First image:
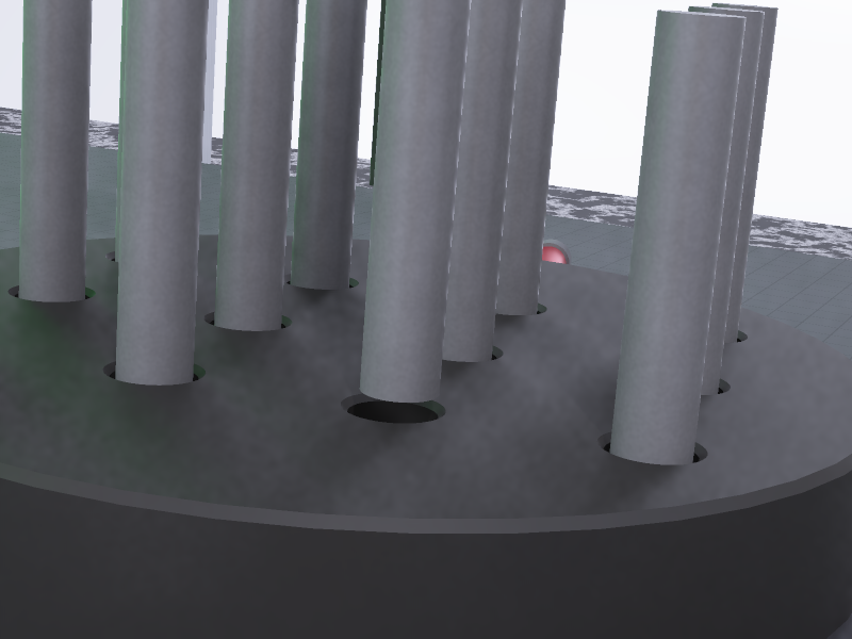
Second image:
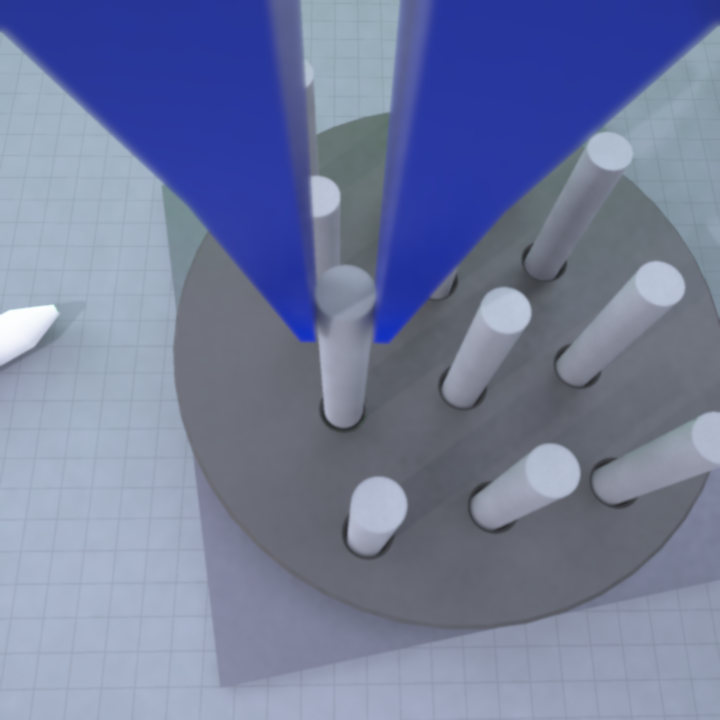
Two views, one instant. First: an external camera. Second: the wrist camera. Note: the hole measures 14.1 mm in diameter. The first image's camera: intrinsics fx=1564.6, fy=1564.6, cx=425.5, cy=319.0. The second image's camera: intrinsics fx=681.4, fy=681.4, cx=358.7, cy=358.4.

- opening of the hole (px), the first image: (393, 407)
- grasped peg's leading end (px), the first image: (399, 391)
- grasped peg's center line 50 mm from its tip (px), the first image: (424, 62)
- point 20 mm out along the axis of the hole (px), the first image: (402, 280)
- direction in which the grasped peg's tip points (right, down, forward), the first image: [-0.08, 0.97, 0.23]
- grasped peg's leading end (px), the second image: (343, 408)
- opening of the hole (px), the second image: (344, 408)
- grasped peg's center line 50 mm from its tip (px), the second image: (344, 356)
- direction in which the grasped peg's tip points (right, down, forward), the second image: [-0.03, 0.34, 0.94]
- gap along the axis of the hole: 3 mm
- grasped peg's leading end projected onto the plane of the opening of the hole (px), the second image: (343, 411)
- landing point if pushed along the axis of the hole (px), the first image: (398, 408)
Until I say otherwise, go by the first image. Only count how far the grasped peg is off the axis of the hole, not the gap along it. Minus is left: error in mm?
1 mm
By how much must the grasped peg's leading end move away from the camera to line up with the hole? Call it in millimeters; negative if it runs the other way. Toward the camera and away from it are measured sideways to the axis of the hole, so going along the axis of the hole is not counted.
0
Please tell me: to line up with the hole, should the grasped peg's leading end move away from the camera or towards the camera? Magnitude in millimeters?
0 mm
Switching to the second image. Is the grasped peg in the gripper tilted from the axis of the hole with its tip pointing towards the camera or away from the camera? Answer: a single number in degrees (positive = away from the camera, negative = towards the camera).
0
